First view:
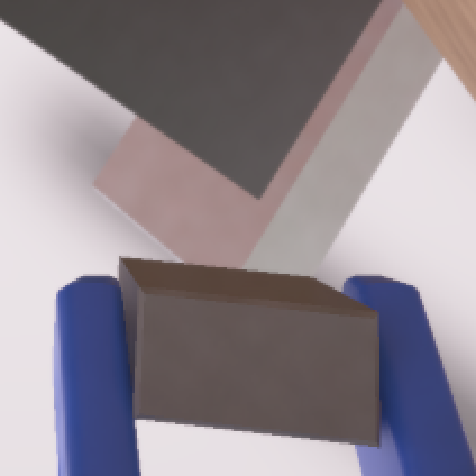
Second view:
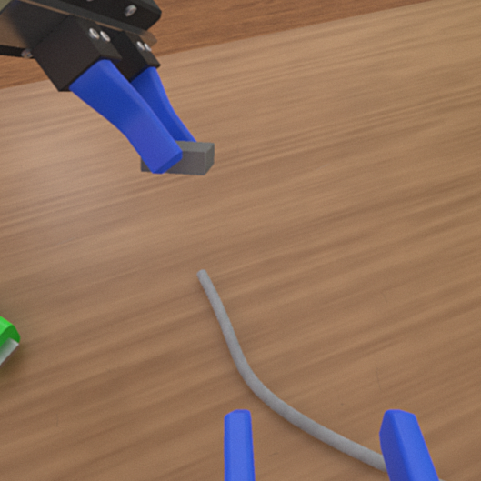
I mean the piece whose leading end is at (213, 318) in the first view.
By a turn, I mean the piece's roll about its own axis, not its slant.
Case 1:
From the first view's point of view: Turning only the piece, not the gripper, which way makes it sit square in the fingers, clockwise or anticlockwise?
Anticlockwise

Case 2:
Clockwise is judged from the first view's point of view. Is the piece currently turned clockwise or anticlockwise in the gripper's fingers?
Clockwise

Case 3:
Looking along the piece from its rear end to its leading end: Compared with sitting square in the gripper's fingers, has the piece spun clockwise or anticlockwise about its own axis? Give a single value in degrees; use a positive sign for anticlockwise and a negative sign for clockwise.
-5.4

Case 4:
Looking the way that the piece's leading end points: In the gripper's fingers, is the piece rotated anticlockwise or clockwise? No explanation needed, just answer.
Clockwise
